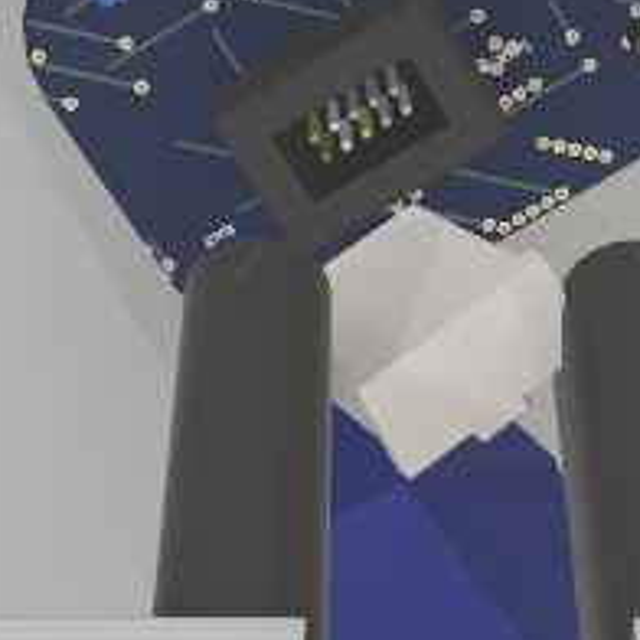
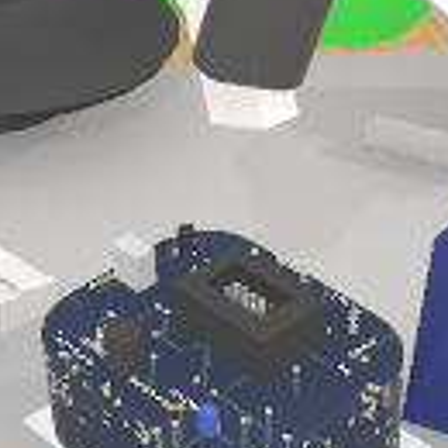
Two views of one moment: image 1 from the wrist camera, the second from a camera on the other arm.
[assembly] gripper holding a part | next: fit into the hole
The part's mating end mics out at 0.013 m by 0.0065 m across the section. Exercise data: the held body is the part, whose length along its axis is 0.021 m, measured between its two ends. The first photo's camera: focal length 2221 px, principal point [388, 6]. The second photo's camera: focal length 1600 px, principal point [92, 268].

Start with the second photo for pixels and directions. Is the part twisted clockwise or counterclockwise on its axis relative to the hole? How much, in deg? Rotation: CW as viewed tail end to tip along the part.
3° clockwise

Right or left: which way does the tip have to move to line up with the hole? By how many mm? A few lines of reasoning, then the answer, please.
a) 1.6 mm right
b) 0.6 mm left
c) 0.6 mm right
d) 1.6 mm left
Tip at [254, 120], hole at [248, 289]
Gap along the axis ≈ 32.8 mm
Pushed straight in, it lands at [258, 292]
Its miss has a component of 9.9 px right
Scale that way ≈ 6.22 px/mm
Offset = 9.9 / 6.22 = 1.6 mm
So: d

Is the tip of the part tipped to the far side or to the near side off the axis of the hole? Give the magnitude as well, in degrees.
17° to the near side

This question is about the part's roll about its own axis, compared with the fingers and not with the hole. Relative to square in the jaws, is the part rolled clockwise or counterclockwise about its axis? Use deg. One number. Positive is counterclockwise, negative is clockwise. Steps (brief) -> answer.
Across its tip, its midline runs from [237, 127] to [271, 113]
Square in the fingers, that would run from [233, 125] to [275, 114]
So it's rolled about 31° counterclockwise
So: 31

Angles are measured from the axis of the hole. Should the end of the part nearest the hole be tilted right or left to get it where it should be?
left

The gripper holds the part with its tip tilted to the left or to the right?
The tip is tilted to the right.
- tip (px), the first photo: [359, 291]
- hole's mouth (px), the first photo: [360, 129]
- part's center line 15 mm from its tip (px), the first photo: [441, 344]
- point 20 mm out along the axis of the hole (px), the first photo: [369, 210]
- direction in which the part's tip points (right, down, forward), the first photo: [-0.37, -0.11, 0.92]
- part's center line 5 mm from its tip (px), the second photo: [247, 88]
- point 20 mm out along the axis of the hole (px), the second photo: [245, 187]
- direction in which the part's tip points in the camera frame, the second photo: [0.25, 0.91, 0.32]
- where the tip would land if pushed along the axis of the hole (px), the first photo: [347, 145]
